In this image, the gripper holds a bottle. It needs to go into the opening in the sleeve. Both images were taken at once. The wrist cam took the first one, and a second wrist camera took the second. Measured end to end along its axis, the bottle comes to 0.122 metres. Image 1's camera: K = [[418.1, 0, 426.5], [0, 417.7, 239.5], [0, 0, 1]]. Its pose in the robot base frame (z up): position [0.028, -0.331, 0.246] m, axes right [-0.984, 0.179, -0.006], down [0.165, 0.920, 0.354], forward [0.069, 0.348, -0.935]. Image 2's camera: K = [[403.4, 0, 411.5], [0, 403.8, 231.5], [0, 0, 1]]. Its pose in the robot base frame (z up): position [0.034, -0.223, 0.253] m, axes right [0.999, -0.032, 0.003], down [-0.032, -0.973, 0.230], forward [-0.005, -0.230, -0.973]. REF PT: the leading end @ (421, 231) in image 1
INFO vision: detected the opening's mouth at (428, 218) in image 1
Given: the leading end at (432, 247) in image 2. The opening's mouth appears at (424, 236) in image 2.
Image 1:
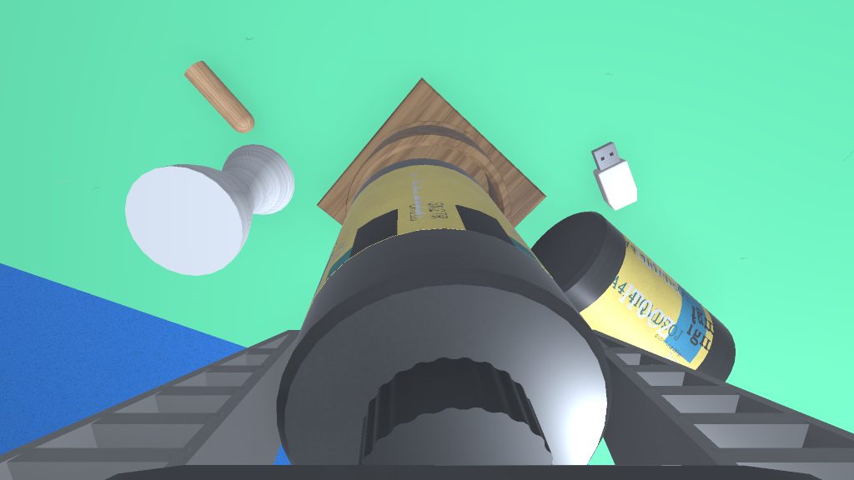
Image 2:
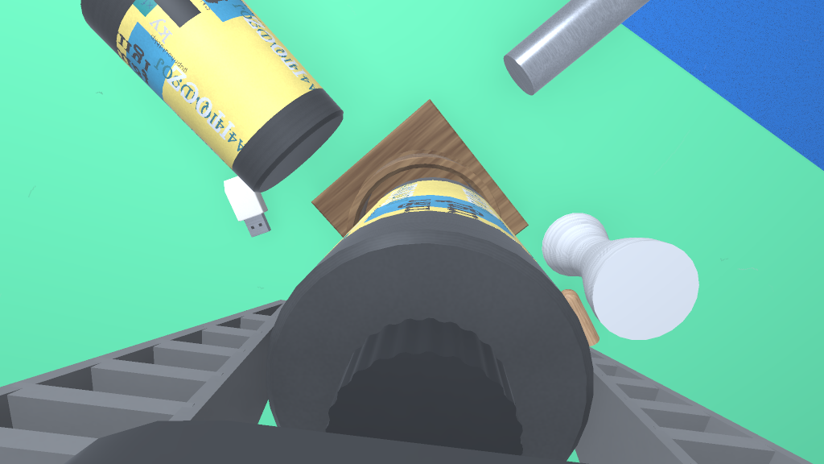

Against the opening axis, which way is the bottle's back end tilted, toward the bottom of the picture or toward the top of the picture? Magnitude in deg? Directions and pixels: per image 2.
0.6° up
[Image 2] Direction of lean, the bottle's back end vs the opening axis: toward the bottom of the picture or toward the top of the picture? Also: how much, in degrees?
0.6° up
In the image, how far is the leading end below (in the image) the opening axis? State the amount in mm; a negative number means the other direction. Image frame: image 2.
0.5
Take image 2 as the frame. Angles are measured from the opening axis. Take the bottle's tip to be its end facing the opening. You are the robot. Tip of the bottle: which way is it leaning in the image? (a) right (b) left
a
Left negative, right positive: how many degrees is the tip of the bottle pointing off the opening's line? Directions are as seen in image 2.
3.7°
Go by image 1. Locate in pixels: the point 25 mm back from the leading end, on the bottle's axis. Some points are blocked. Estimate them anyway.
(424, 254)
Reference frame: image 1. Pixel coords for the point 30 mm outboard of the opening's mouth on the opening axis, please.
(428, 241)
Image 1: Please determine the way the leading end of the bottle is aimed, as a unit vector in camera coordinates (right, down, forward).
[-0.06, -0.35, 0.93]
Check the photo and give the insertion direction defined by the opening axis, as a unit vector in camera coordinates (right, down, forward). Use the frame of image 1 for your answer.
[0.01, -0.35, 0.94]
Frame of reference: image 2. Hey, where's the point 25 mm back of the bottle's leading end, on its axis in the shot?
(431, 263)
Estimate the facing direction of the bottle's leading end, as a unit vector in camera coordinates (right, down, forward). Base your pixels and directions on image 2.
[0.06, -0.22, 0.97]
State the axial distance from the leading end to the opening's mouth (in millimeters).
18.8
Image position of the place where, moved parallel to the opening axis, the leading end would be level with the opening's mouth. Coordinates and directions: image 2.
(430, 237)
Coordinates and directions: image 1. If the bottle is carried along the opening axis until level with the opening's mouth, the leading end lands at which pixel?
(422, 218)
